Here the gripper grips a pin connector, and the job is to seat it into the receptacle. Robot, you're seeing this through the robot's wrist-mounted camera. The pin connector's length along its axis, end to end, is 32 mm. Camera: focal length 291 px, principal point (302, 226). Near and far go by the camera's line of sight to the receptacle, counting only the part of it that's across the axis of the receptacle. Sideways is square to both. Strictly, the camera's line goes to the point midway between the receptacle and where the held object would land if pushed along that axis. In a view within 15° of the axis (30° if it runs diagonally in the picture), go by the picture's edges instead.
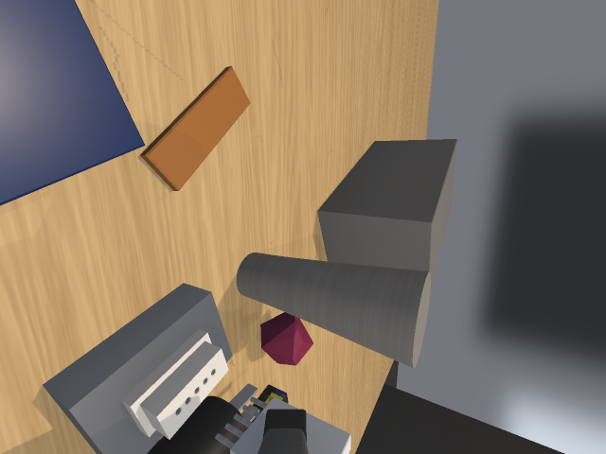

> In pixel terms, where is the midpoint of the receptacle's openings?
(197, 390)
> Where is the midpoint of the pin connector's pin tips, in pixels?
(235, 416)
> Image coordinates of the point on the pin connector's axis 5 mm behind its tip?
(248, 423)
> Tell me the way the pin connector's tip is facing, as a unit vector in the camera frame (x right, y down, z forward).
[-0.86, -0.10, 0.51]
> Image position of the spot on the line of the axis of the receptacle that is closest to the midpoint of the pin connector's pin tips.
(232, 411)
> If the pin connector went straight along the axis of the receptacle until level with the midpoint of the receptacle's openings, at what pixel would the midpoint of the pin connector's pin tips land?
(201, 395)
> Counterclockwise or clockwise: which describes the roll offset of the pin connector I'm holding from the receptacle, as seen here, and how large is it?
Clockwise, 13°.
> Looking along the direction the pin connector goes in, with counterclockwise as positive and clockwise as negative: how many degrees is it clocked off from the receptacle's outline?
-13°
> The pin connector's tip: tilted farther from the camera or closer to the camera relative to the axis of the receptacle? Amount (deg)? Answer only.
Farther, 1 degree
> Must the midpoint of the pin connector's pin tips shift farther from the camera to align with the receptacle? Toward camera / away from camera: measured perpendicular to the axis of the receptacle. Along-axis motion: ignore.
No
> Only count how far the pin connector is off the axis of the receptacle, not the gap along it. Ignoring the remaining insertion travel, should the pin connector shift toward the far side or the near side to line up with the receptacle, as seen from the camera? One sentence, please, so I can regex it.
It should shift toward the near side.
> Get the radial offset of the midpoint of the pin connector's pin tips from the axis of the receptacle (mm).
3.0 mm
